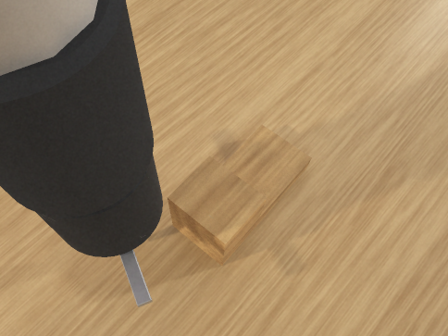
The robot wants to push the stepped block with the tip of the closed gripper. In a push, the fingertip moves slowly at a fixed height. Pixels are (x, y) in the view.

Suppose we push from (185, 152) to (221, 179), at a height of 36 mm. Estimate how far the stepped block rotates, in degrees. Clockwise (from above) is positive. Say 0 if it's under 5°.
0
